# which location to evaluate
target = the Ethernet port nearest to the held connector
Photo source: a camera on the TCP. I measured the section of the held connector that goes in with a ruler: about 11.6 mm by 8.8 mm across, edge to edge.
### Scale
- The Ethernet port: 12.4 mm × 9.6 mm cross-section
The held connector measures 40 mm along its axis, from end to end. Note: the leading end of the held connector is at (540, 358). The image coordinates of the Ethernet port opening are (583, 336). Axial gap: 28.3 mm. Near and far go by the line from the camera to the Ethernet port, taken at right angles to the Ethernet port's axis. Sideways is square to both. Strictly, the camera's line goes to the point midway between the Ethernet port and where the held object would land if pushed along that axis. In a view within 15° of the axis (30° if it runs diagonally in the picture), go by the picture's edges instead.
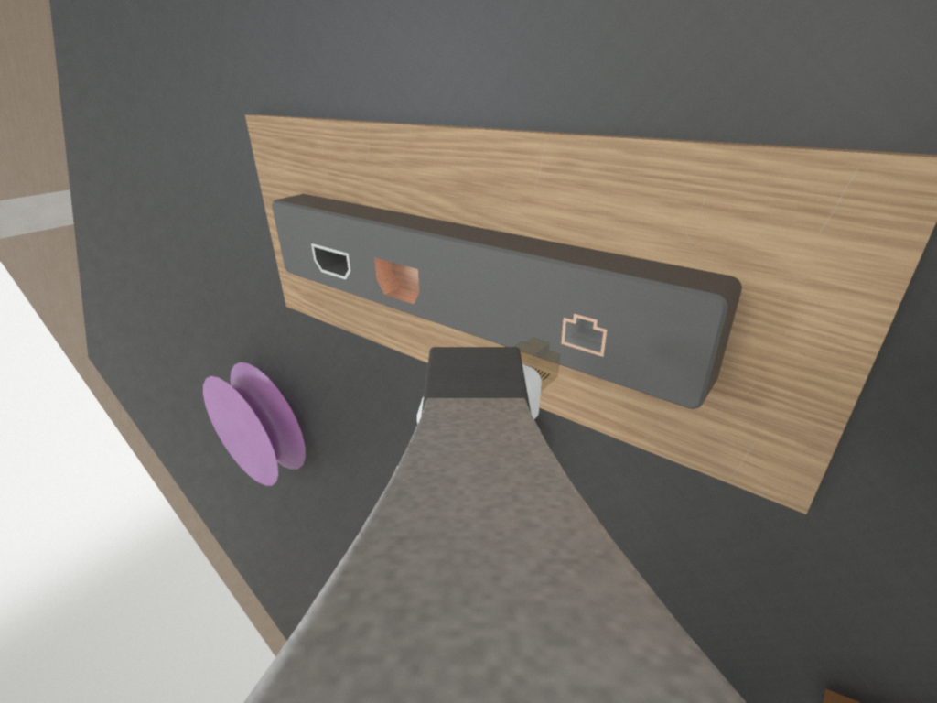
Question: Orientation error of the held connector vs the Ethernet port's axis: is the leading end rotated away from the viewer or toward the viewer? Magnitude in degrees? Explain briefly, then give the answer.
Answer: If it were straight, the held connector would be seen about 41° from end-on
It's seen about 40° from end-on
Its rear end leans 41 - 40 = 1° toward the viewer, so its leading end points away from the viewer
Answer: 1 degree away
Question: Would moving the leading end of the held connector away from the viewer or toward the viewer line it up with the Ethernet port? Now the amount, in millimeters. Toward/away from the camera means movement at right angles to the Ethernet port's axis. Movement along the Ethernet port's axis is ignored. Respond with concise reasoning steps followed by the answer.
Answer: Leading end at (540, 358), Ethernet port at (583, 336)
Gap along the axis ≈ 28.3 mm
Pushed straight in, it lands at (588, 319)
Its miss has a component of 15.2 px toward the viewer
Scale that way ≈ 2.78 px/mm
Offset = 15.2 / 2.78 = 5.5 mm
Answer: 5.5 mm away
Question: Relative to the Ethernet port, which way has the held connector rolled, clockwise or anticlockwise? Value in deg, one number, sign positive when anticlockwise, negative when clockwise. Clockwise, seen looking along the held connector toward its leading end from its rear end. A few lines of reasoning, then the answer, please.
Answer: Across its leading end, its midline runs from (521, 351) to (559, 365)
Matched to the Ethernet port, that would run from (521, 351) to (559, 364)
So it's rolled about 1° clockwise
Answer: -1
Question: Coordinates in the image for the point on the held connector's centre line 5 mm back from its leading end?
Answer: (529, 366)
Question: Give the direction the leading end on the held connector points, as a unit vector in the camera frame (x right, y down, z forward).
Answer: [0.61, -0.40, 0.69]
